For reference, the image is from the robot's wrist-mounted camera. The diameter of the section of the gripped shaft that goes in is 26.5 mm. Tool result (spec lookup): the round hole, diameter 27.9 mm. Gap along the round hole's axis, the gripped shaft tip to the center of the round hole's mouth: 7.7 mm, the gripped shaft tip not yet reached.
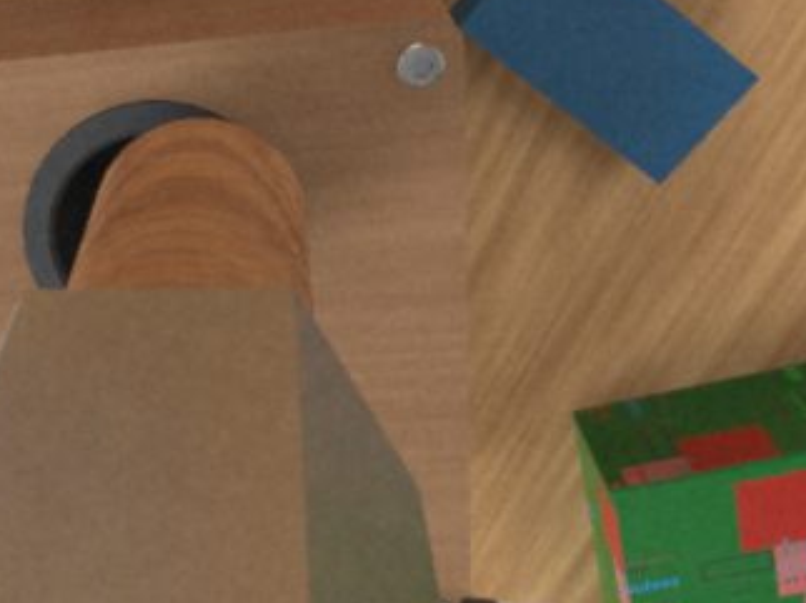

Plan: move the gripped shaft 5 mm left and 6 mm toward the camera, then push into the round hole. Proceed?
Not yet. That move goes the wrong way. Move the gripped shaft 5 mm left and 6 mm away from the camera. Then slide it straight in.

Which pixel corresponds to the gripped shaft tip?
(200, 221)

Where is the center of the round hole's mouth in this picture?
(158, 237)

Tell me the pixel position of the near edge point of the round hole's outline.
(173, 136)

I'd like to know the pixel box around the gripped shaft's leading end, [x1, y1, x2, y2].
[96, 119, 305, 316]

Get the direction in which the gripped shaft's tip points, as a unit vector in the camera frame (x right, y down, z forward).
[0.07, -0.47, 0.88]

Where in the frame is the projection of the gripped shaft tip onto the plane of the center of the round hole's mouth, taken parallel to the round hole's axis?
(202, 201)
